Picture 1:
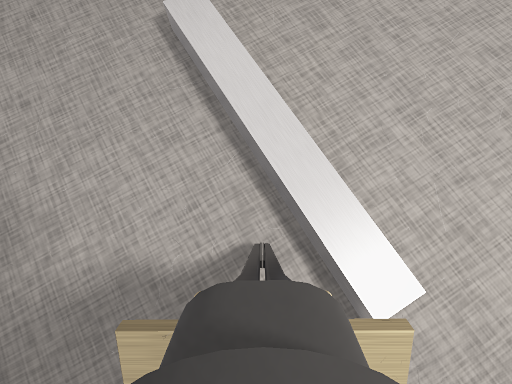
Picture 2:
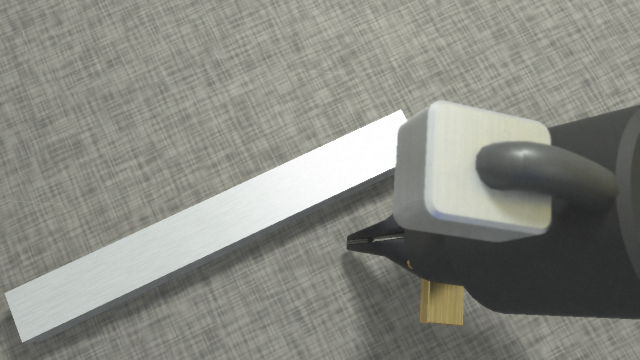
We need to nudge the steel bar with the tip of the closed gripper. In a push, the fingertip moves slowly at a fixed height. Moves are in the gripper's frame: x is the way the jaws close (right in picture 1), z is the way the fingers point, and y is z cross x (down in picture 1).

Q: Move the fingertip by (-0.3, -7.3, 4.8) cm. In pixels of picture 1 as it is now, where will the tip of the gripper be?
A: (255, 113)

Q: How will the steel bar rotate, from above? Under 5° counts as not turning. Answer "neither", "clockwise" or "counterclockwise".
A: neither
